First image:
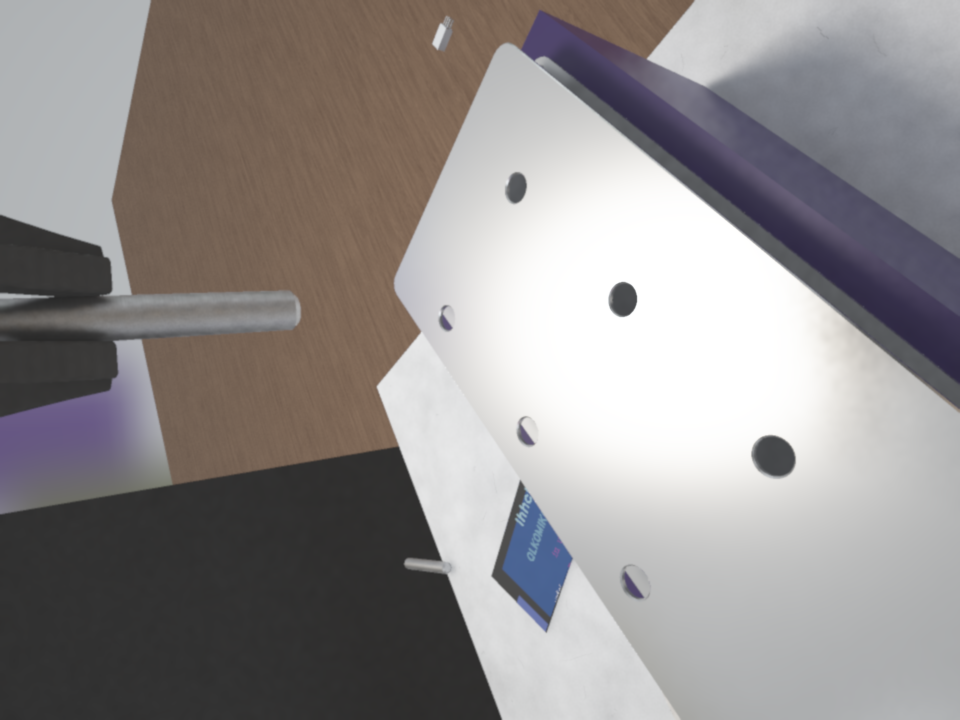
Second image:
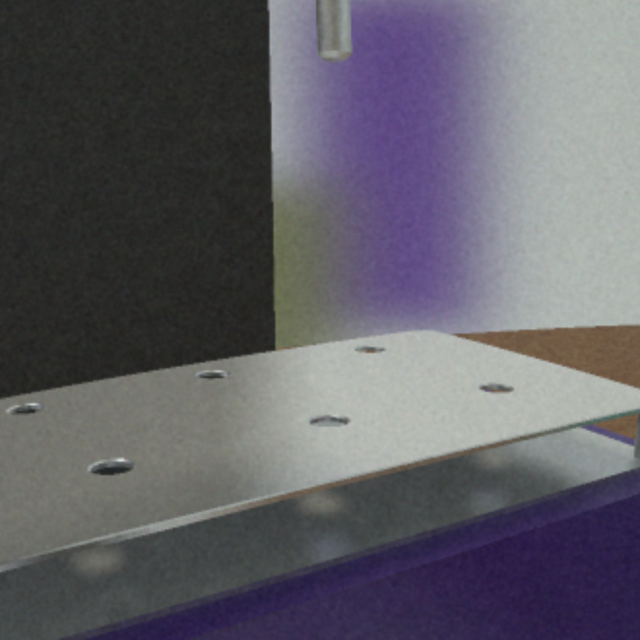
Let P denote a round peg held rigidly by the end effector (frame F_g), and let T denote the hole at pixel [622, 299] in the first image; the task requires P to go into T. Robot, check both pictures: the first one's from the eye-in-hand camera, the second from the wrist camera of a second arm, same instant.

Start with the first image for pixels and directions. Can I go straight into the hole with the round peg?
No. Tilt the round peg's rear end 3° up in the image and 7° closer to the camera, pivoting on its leading end. Shift the round peg 3.4 mm up in the image and 21.4 mm closer to the camera. Then guide it straight in.
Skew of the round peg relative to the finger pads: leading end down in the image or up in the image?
up
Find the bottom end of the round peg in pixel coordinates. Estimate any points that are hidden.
(296, 309)
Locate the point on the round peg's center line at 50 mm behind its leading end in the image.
(15, 322)
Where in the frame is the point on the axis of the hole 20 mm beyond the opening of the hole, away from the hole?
(577, 298)
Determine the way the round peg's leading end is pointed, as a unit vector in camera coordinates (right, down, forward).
[0.83, -0.09, 0.55]
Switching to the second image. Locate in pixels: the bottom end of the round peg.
(334, 59)
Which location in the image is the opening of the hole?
(329, 420)
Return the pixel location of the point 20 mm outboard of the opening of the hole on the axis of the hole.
(329, 342)
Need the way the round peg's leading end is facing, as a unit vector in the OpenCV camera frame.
[0.03, 0.96, 0.29]
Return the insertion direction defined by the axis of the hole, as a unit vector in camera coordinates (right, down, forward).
[0.02, 0.91, 0.42]
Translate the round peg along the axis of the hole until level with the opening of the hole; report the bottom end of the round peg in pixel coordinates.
(336, 397)
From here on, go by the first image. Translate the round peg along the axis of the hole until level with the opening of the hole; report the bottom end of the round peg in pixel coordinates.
(566, 310)
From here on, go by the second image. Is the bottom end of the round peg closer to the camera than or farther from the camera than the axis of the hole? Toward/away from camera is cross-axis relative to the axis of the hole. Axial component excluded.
farther
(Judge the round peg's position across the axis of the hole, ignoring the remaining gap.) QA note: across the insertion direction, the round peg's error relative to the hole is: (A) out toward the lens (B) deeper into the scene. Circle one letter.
B
